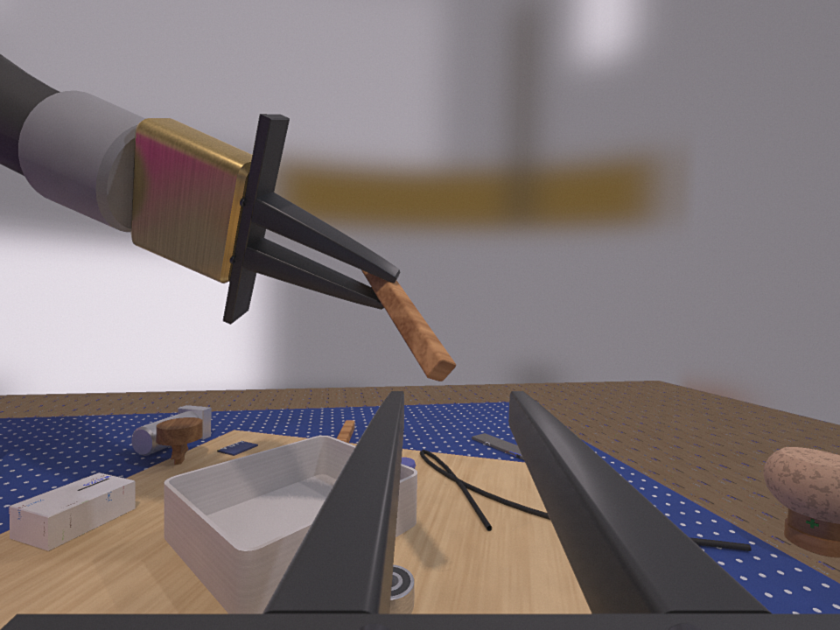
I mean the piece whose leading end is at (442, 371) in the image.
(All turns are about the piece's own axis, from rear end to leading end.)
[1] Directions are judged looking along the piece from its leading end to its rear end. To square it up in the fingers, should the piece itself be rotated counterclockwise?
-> Yes
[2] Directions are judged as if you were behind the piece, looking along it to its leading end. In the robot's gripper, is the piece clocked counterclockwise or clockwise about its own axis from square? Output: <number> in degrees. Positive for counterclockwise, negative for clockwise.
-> 18.0
